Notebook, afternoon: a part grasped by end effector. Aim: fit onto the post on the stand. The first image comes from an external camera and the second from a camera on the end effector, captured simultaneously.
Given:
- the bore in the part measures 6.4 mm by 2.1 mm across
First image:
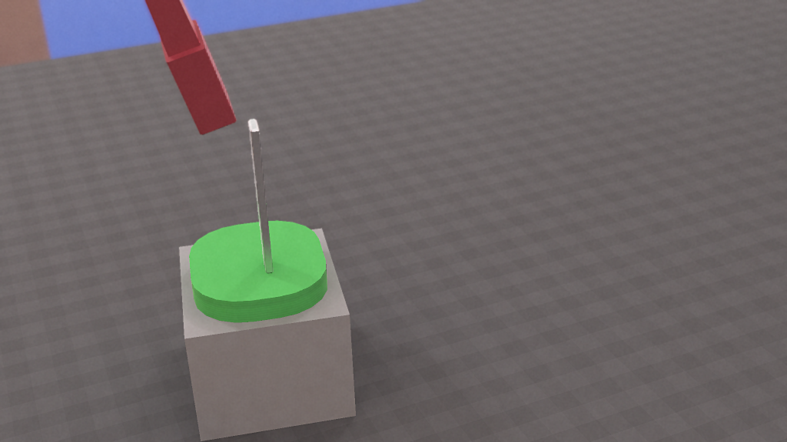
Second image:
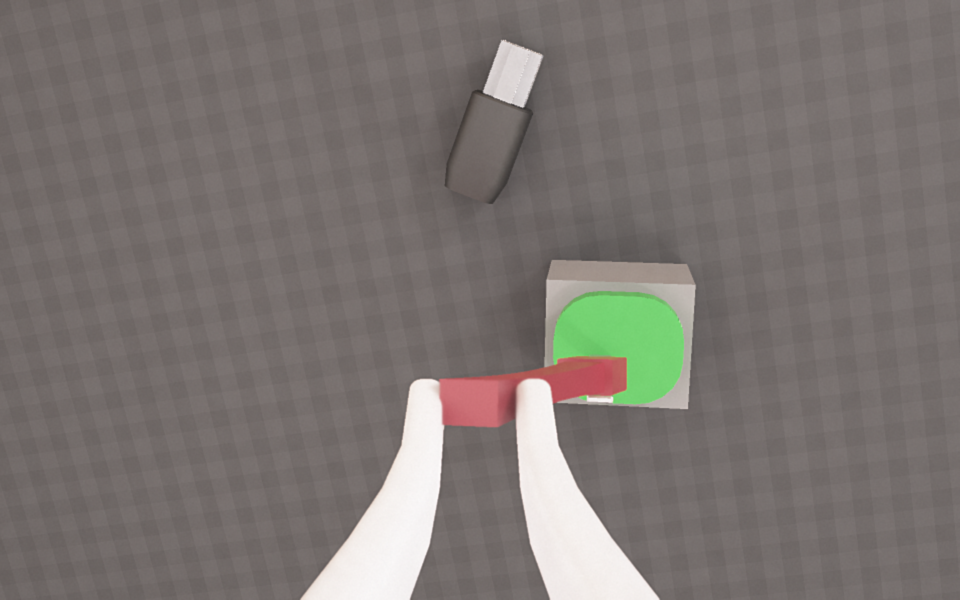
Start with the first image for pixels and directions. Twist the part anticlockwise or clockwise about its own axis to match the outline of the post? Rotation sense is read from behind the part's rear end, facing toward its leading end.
Clockwise

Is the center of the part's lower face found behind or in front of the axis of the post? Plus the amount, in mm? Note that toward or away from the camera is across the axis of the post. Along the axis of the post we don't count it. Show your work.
The first image: leading end at x=214, y=113, post at x=253, y=123
The second image: leading end at x=601, y=373, post at x=599, y=400
Let g be the gap along the axis, d the offset away from the first image's camera, and s the offset to the right in the first image
s ≈ -7.4 mm
In the first image it looks 2.7 mm out along the axis: 0.92 g + 0.38 d + 0.01 s = 2.7
In the second image it looks 0.2 mm across the axis (right is positive): 1.0 d - 0.06 s = 0.2
Solving: g = 3.1 mm, d = -0.2 mm
Final answer: In front, 0.2 mm

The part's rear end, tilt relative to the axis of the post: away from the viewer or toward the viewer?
Toward

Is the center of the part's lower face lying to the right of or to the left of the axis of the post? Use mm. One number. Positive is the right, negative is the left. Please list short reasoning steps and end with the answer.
Leading end at x=214, y=113, post at x=253, y=123
Gap along the axis ≈ 3.1 mm
Pushed straight on, it lands at x=216, y=128
Its miss has a component of 37.5 px to the left
Scale that way ≈ 5.04 px/mm
Offset = 37.5 / 5.04 = 7.4 mm
Final answer: -7.4

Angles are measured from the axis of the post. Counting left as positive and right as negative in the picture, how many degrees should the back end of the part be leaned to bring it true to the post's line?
-14°

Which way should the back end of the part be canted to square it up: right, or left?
It should be canted right.
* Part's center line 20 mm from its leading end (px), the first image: x=176, y=29
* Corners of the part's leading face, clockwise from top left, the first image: x=191, y=105, x=227, y=91, x=237, y=122, x=200, y=136
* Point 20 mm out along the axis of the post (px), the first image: x=243, y=27
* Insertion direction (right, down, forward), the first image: [0.03, 0.88, 0.48]
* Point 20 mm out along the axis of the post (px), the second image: x=599, y=431
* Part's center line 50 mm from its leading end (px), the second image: x=545, y=385
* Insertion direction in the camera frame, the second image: [0.12, -0.23, 0.96]
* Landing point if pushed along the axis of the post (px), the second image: x=601, y=369

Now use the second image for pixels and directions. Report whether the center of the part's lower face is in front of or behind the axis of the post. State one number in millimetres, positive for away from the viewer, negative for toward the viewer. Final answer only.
-7.4

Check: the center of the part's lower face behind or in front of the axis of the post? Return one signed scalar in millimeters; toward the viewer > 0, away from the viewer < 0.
7.4
